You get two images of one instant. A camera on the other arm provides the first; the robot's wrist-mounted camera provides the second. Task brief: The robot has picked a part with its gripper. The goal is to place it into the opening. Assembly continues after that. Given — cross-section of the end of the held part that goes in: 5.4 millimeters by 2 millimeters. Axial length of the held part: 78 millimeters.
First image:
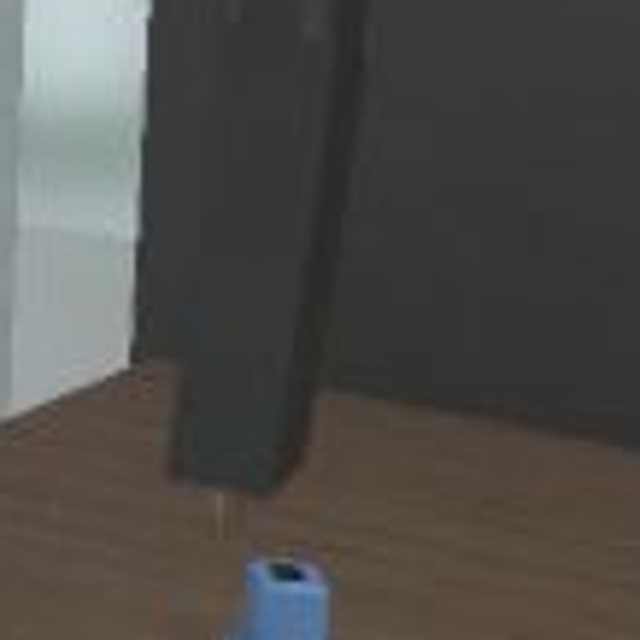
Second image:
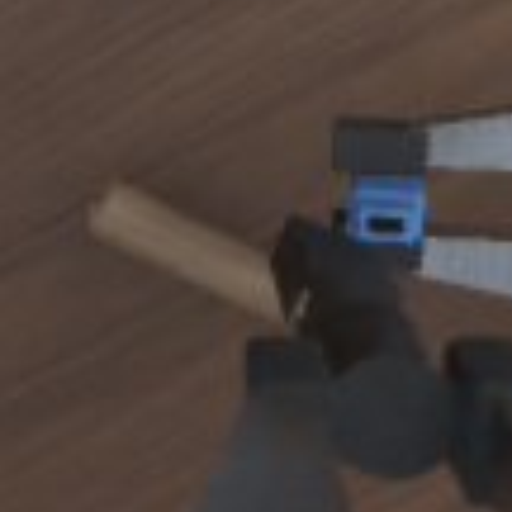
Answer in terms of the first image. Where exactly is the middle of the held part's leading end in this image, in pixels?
(227, 529)

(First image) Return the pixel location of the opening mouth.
(287, 572)

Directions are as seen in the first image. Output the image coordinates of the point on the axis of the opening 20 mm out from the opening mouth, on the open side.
(307, 296)

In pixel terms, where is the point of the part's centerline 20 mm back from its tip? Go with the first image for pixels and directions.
(266, 278)

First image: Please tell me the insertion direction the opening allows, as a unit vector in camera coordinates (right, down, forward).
[-0.04, 0.98, 0.20]

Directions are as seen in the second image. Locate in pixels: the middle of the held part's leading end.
(315, 246)

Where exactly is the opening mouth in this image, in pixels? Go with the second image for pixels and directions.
(385, 225)

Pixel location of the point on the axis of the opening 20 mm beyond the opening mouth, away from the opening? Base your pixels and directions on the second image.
(387, 263)

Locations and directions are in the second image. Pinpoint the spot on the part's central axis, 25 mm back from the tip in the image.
(333, 285)

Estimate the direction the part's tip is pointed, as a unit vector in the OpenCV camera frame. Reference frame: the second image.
[0.01, -0.12, 0.99]

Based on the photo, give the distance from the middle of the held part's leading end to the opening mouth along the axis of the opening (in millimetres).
1 mm

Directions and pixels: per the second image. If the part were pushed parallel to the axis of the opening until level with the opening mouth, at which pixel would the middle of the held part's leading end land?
(316, 244)

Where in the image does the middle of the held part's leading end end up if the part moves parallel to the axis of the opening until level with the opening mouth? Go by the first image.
(226, 541)

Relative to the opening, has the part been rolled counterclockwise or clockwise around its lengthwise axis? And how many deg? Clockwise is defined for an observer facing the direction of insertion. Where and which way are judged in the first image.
Unclear from this view: probably between 44.0° clockwise and 13.0° clockwise. A closer look or another angle would help.

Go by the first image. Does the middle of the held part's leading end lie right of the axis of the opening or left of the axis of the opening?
Left

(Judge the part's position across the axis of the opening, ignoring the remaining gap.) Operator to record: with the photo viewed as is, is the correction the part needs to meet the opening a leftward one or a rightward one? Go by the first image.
Rightward

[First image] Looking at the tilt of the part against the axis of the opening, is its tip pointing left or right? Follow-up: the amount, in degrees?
Left, 5.0°

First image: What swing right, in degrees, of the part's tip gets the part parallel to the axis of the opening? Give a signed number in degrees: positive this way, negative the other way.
5.0

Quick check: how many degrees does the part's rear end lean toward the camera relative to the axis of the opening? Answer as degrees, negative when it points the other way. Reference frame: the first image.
7.0

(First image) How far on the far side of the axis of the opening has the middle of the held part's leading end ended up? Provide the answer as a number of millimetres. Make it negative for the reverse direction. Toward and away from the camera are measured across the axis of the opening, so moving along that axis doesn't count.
10

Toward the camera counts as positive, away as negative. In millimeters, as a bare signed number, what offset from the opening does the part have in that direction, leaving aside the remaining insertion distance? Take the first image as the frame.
-10

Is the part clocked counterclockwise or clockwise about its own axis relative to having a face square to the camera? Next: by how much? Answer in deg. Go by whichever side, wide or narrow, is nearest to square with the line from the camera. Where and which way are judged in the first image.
Can't tell exactly from this view: somewhere between 38.0° clockwise and 2.0° counterclockwise. A closer look or another angle would help.

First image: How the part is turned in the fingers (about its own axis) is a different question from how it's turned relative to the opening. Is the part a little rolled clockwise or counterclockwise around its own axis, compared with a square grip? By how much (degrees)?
Unclear from this view: probably between 39.0° clockwise and 8.0° clockwise. I'd look again from closer, or from another side.

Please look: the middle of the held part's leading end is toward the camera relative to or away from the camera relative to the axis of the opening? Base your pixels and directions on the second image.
Away
